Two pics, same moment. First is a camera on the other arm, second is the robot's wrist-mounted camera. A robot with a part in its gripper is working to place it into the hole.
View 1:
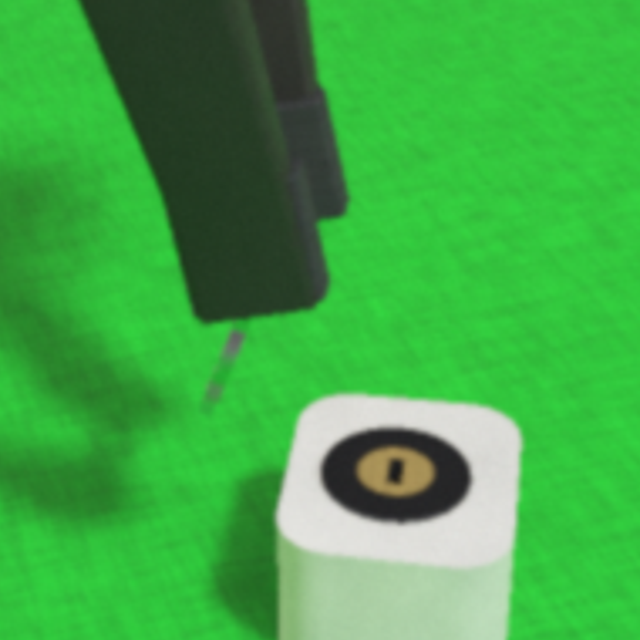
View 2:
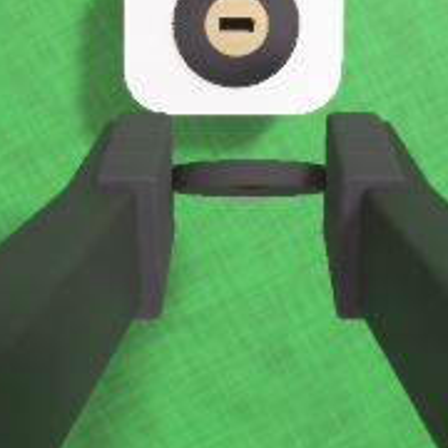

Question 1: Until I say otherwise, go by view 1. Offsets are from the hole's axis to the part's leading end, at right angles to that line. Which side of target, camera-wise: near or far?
Far.
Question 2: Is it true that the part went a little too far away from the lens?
Yes
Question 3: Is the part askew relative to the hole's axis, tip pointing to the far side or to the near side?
near side
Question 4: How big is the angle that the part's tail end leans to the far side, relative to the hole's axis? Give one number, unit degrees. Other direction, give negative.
3.4
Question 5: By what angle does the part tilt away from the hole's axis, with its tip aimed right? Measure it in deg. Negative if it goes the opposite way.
-20.5
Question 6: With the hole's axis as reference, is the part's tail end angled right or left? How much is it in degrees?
right, 20.5°
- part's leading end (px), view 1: (205, 411)
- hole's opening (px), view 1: (395, 471)
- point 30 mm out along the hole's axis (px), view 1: (400, 330)
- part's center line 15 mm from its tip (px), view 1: (233, 343)
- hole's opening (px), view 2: (236, 24)
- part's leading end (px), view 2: (248, 197)
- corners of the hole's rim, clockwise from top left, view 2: (219, 17), (254, 18), (254, 31), (218, 31)
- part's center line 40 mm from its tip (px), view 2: (248, 177)
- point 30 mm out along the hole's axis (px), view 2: (252, 36)
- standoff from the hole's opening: 10.9 mm
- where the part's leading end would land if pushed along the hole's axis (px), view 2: (243, 182)
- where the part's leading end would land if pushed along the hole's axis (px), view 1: (207, 460)
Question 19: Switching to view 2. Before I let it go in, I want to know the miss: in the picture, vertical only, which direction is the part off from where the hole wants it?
Down
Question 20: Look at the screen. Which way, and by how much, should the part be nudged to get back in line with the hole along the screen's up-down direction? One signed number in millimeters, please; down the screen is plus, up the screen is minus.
-33.3 mm
